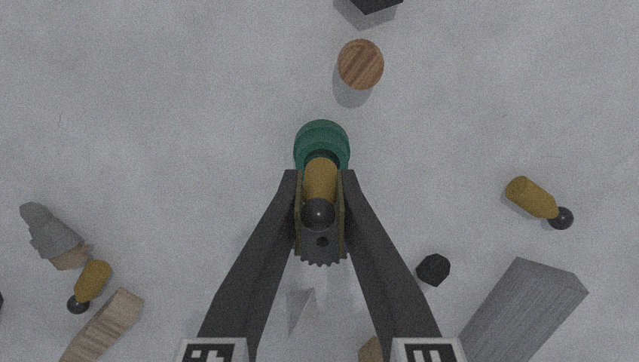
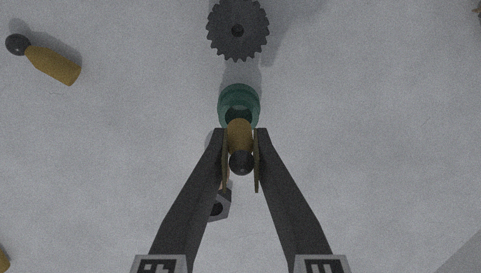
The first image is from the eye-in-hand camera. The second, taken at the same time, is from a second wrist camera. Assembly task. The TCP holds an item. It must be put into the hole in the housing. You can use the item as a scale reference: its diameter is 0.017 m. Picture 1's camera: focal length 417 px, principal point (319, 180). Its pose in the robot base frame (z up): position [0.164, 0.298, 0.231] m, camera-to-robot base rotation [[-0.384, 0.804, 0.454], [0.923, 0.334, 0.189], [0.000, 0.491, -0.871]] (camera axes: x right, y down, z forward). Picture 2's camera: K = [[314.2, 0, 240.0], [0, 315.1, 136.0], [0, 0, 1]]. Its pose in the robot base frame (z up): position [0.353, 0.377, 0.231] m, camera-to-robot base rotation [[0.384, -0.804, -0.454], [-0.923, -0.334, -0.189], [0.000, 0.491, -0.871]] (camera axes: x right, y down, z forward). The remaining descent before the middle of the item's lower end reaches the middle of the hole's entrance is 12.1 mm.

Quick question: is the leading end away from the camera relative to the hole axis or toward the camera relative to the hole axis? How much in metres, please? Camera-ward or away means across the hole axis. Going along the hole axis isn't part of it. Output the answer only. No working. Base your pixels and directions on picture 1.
Toward, 0.0025 m
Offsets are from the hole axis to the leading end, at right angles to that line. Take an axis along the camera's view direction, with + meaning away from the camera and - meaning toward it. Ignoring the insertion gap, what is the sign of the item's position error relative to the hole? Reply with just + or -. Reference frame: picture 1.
-
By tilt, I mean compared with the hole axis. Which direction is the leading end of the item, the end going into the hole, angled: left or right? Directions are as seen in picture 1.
right
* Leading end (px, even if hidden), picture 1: (321, 171)
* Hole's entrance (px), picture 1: (321, 165)
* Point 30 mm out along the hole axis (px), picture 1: (322, 193)
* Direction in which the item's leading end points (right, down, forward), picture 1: [0.04, -0.48, 0.88]
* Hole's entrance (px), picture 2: (238, 117)
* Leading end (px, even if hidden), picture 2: (239, 128)
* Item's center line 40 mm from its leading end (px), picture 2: (241, 161)
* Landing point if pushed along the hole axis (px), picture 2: (239, 120)
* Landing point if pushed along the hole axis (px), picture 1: (321, 161)
